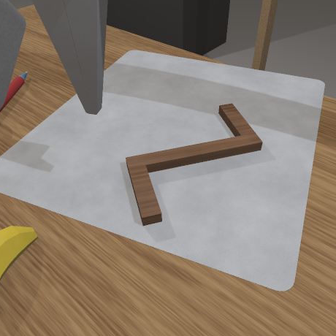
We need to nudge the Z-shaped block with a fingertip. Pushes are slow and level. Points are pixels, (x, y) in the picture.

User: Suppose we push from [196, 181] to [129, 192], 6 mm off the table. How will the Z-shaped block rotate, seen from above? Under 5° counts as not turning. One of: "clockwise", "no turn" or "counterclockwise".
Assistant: clockwise
